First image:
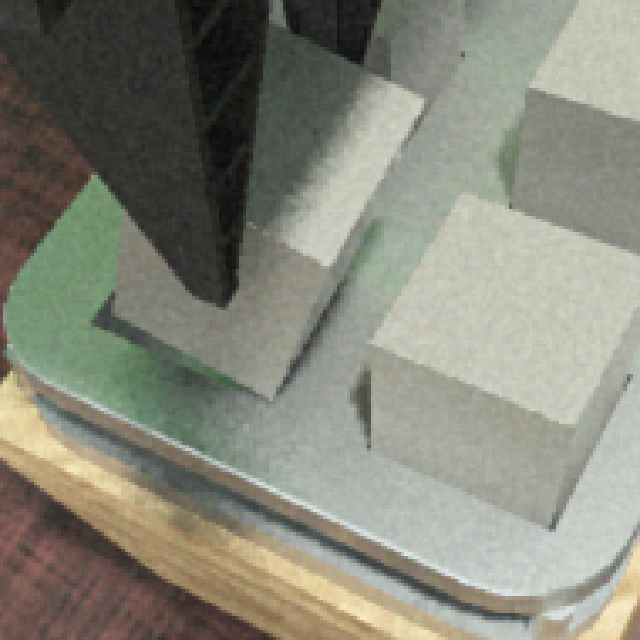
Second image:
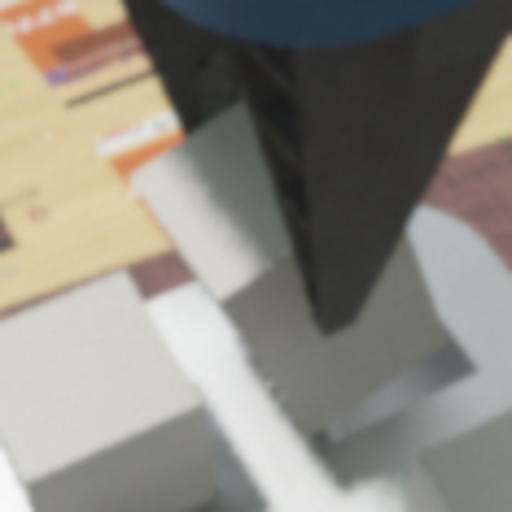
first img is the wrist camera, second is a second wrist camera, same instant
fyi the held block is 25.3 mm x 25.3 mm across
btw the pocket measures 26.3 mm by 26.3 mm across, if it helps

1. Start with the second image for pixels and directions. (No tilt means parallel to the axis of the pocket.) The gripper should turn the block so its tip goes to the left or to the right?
So the tip goes to the left.
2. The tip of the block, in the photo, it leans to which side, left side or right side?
right
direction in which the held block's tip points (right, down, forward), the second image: [0.35, 0.43, 0.83]
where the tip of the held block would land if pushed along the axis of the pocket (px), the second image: (334, 352)
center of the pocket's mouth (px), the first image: (211, 290)
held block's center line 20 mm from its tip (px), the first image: (254, 218)
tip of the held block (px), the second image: (334, 332)
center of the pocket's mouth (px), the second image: (365, 344)
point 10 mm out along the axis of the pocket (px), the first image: (204, 248)
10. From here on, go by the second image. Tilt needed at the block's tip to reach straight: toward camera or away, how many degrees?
Toward, 7°
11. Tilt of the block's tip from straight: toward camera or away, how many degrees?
Away, 7°
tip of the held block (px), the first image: (234, 286)
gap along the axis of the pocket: 5 mm
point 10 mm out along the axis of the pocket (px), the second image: (367, 306)
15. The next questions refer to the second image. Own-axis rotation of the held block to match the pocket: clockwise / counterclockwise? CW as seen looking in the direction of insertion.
clockwise
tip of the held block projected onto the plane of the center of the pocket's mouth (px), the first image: (237, 307)
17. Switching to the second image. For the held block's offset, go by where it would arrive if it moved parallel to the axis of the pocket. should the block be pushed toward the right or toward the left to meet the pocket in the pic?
toward the right
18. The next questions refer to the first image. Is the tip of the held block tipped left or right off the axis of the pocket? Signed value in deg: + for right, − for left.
-11
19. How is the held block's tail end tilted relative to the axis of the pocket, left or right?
right
